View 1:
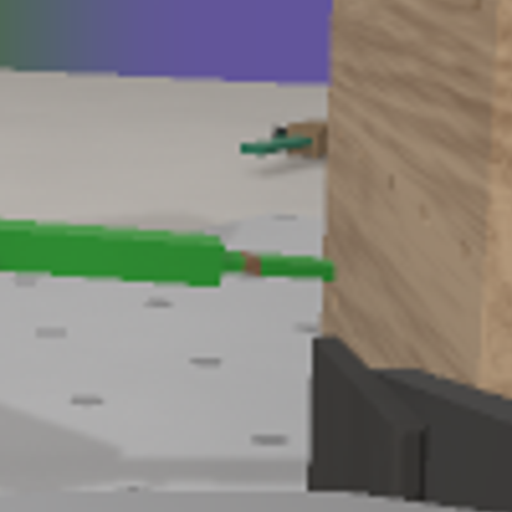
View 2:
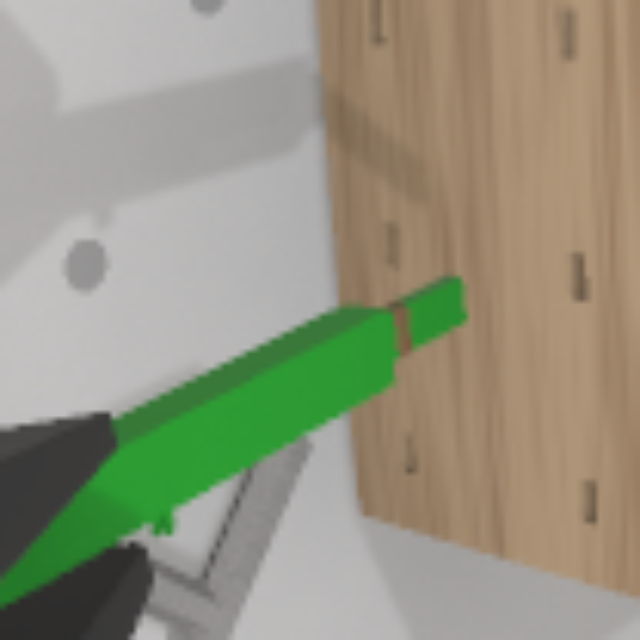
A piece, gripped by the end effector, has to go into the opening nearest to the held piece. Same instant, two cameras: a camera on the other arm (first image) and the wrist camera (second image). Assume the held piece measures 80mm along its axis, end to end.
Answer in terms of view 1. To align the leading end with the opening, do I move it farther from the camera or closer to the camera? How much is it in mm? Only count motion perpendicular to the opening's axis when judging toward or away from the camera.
1 mm closer

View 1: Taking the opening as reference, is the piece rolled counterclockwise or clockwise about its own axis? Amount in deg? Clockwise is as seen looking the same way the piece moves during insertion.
Can't tell exactly from this view: somewhere between 25 deg clockwise and 7 deg counterclockwise. I'd look again from closer, or from another side.

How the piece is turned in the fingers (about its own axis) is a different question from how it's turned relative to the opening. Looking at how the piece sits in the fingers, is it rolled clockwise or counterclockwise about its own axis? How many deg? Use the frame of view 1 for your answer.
Hard to tell from this view: probably between 37 deg clockwise and 6 deg clockwise. A closer look or another angle would help.

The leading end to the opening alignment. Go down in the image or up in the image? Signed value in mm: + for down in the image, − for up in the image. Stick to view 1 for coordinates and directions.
-7

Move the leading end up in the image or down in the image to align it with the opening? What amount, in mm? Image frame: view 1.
7 mm up

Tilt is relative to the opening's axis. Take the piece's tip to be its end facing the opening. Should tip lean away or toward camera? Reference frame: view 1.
toward

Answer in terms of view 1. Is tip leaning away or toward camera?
away
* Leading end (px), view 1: x=331, y=269
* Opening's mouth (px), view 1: x=424, y=213
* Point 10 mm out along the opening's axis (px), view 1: x=339, y=213
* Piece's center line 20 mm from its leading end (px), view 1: x=165, y=257
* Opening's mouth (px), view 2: x=577, y=276
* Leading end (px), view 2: x=457, y=297
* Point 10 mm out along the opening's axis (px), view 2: x=515, y=302
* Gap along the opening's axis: 11 mm
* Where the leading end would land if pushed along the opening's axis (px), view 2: x=526, y=271
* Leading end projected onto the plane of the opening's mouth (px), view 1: x=422, y=270

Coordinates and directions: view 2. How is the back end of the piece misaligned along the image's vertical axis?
Tilted down

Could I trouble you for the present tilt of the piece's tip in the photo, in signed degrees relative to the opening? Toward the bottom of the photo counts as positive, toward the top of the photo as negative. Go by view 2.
-5°
